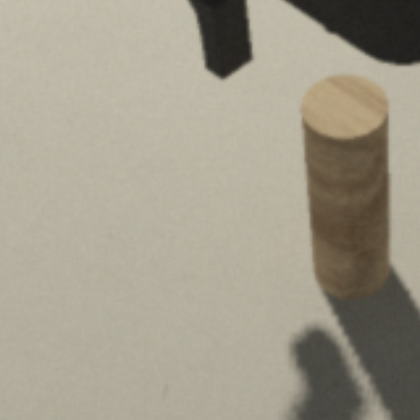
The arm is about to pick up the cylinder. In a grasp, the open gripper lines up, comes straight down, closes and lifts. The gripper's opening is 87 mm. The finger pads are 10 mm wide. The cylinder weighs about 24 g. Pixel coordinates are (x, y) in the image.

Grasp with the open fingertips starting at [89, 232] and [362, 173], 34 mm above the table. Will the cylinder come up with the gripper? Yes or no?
No
